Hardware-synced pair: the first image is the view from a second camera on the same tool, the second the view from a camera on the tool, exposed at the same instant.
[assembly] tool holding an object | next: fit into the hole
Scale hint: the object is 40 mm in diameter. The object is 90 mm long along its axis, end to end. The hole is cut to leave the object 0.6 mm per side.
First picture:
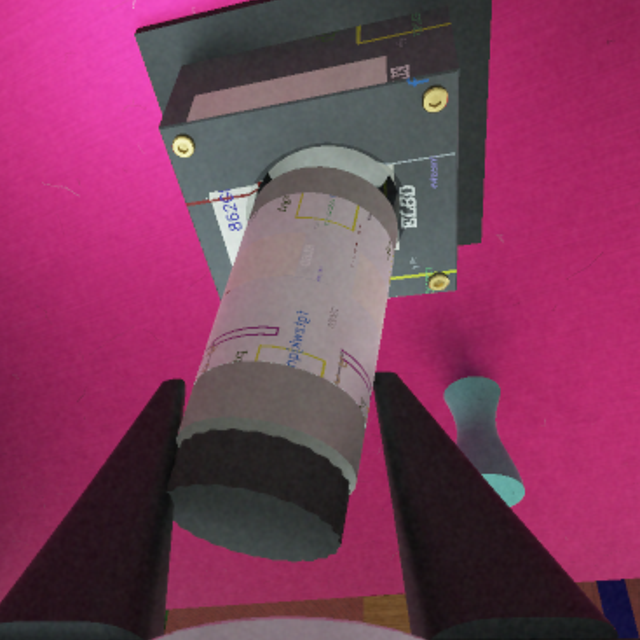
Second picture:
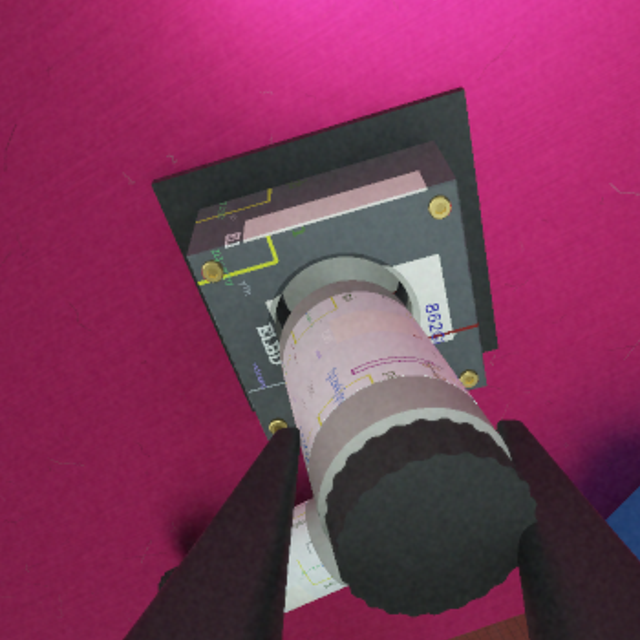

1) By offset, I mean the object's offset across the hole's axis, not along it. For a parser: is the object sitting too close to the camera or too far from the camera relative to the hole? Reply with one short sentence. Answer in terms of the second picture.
It is too far from the camera.
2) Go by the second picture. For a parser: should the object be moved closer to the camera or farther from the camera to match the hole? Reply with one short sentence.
It should be moved closer to the camera.
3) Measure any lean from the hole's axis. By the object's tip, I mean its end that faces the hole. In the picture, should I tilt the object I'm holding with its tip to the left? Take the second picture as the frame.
No
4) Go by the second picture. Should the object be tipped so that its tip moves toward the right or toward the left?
Its tip should move toward the right.
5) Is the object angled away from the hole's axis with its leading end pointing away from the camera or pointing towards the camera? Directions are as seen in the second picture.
Away
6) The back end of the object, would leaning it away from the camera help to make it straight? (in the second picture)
Yes
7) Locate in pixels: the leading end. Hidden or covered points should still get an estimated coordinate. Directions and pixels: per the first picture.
[324, 223]
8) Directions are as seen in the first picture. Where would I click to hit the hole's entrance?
[324, 218]
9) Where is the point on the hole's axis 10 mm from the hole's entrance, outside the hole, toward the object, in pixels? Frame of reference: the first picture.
[323, 240]
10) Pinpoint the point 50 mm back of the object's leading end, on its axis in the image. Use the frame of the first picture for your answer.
[287, 371]
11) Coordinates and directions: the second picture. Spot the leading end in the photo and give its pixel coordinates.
[347, 345]
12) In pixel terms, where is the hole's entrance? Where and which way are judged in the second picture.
[344, 326]
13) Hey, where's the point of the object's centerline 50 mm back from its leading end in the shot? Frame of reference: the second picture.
[387, 431]
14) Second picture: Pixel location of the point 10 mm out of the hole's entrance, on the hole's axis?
[347, 344]
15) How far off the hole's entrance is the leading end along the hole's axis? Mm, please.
6.3 mm
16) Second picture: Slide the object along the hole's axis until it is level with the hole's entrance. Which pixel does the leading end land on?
[345, 334]
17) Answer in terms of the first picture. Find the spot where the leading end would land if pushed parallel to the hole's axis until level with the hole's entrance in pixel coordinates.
[325, 210]
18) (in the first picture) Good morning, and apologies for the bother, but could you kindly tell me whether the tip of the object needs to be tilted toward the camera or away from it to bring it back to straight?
Away
